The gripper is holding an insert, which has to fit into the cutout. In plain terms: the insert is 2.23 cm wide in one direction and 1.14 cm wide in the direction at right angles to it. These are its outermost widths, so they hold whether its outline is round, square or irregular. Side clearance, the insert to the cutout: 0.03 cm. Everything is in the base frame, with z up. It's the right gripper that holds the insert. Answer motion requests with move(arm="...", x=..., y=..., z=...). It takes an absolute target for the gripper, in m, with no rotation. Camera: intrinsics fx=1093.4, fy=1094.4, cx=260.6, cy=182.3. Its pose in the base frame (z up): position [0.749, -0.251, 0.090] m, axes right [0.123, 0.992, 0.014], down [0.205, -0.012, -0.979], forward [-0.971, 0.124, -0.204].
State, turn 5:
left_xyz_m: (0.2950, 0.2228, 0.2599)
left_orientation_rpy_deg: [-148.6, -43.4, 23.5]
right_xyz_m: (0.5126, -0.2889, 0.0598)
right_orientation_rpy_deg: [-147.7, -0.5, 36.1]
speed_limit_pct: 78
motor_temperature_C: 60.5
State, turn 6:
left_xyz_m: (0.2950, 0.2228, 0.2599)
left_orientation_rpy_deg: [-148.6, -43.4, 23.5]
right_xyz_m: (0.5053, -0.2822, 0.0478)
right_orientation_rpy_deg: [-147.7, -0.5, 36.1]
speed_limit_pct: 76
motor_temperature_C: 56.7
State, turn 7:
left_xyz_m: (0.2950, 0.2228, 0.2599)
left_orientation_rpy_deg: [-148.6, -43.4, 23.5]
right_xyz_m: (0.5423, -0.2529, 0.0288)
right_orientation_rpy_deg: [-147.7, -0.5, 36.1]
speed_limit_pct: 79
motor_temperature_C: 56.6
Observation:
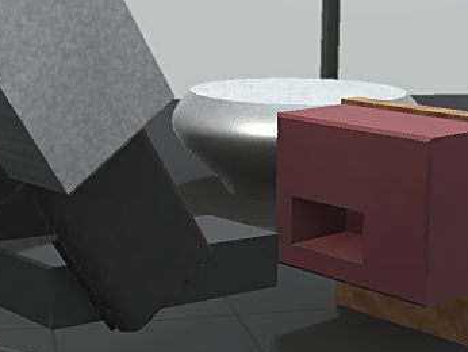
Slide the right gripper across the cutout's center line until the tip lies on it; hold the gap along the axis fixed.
move(arm="right", x=0.5416, y=-0.2534, z=0.0288)
